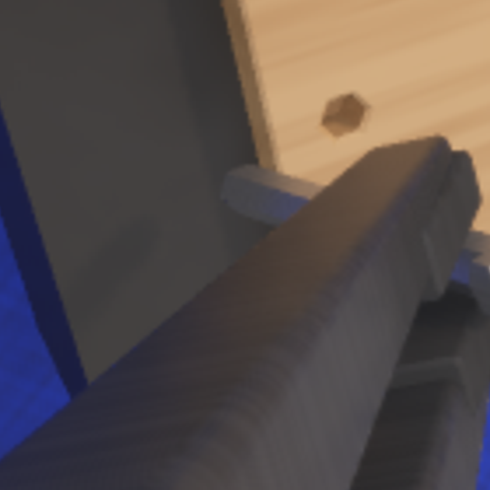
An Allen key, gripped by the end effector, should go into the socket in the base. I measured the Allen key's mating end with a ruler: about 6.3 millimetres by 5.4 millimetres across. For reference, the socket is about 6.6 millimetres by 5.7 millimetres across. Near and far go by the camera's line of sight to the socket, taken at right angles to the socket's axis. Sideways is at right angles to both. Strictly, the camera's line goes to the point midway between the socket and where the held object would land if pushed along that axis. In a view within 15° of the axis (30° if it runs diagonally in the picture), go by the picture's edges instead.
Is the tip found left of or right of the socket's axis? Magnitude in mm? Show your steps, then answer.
Tip at (242, 187), socket at (345, 117)
Gap along the axis ≈ 4.8 mm
Pushed straight in, it lands at (229, 172)
Its miss has a component of 121.8 px left
Scale that way ≈ 7.89 px/mm
Offset = 121.8 / 7.89 = 15.4 mm
=> left, 15.4 mm
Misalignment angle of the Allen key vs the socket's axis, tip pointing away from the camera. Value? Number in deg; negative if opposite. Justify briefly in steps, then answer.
Tip at (242, 187)
50 mm back along its center line: (448, 254)
If it were straight, that would be at (411, 393)
The difference has a component of 61.9 px towards the camera
At about 7.64 px/mm, that's 61.9 / 7.64 = 8.1 mm
Its tail end leans asin(8.1 / 50) = 9° that way, so its tip points away from the camera
=> 9
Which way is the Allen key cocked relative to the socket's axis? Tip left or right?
left
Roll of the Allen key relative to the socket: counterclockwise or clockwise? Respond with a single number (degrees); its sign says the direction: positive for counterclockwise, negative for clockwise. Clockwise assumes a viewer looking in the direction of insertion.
-1
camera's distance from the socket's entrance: 19.2 cm
